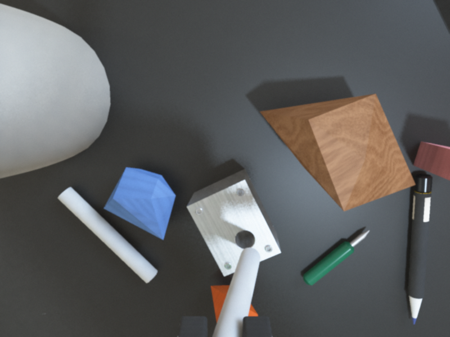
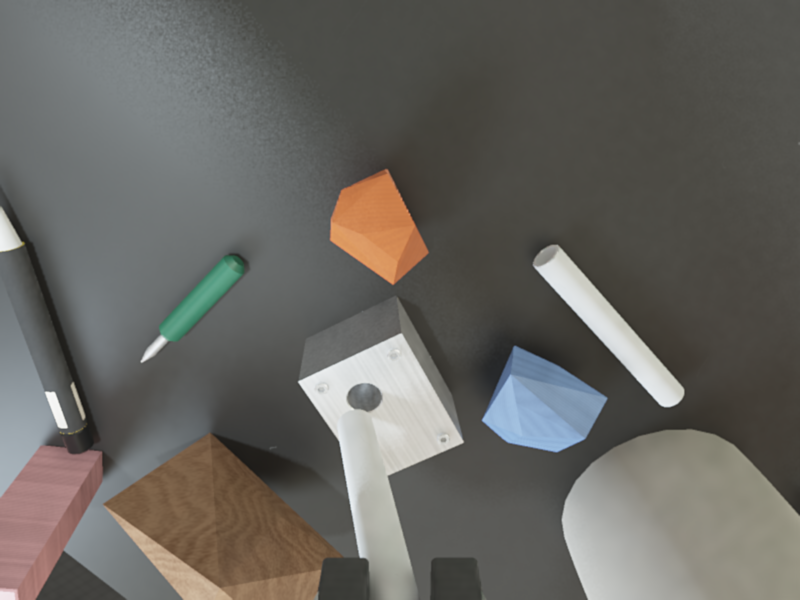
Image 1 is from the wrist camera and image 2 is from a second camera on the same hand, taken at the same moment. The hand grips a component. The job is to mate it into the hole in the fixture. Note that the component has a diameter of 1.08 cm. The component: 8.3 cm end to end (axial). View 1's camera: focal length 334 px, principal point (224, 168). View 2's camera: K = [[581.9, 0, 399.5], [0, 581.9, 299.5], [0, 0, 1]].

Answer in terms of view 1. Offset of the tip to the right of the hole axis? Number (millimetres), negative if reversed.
2.9
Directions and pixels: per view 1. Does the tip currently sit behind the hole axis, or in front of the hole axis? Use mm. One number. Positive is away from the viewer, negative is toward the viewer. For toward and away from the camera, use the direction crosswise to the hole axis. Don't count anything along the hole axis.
2.3
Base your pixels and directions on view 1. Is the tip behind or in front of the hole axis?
behind
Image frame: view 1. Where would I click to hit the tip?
(250, 256)
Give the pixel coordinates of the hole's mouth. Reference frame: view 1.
(245, 240)
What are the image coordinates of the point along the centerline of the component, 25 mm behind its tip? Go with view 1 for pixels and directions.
(243, 281)
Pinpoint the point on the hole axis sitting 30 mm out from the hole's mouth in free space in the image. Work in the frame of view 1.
(244, 265)
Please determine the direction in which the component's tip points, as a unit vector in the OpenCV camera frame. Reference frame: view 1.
[0.20, -0.21, 0.96]
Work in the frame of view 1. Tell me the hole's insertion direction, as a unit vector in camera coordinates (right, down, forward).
[0.06, -0.21, 0.98]
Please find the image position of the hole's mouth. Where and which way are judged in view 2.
(364, 398)
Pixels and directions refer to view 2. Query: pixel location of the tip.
(354, 424)
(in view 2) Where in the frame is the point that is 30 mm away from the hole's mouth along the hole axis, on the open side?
(365, 458)
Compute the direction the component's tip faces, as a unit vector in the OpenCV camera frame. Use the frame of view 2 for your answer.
[-0.20, -0.41, 0.89]
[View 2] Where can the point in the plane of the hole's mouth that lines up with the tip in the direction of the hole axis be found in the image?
(355, 393)
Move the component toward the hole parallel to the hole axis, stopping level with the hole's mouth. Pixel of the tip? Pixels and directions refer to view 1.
(250, 243)
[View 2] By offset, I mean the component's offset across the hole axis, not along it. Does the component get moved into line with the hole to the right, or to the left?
right
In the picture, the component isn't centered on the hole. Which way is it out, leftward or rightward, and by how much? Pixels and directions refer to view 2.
Leftward, 3.1 mm
